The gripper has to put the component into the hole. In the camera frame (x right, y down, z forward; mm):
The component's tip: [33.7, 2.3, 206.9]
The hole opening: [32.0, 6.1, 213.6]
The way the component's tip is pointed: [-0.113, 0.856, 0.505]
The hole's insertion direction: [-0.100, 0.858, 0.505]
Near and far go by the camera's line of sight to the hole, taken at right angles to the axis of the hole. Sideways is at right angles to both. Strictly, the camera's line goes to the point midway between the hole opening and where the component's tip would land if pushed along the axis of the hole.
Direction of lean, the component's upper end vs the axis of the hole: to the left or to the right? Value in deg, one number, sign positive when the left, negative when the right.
-1

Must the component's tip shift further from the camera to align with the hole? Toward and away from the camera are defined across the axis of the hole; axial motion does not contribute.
yes

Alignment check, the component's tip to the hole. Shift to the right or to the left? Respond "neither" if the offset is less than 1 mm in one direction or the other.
left
